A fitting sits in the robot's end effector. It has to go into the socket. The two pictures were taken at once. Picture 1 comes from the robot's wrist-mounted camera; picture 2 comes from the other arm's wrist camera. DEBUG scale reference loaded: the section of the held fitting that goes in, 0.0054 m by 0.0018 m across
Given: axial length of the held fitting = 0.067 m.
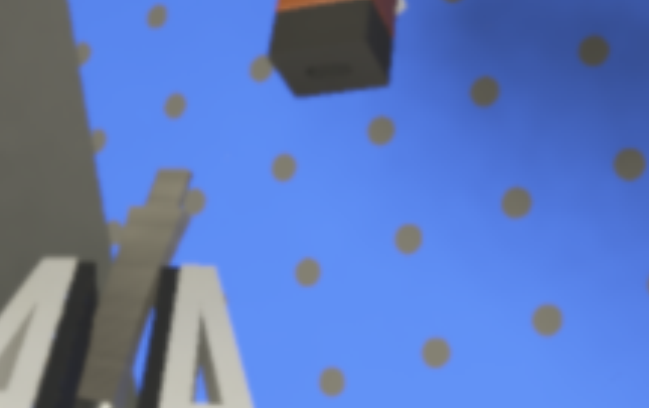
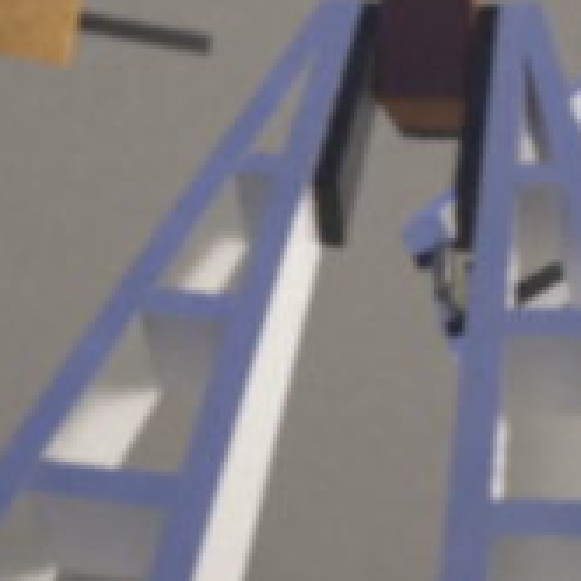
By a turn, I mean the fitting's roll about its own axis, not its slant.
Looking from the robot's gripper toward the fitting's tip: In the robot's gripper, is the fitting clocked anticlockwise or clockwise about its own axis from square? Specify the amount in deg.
25.7 degrees anticlockwise
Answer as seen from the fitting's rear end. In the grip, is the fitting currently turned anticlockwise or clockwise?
anticlockwise
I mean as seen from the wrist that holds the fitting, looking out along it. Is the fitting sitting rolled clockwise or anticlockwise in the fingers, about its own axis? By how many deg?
25.7 degrees anticlockwise
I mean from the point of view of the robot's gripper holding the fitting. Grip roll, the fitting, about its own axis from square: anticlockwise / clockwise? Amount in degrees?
25.7 degrees anticlockwise
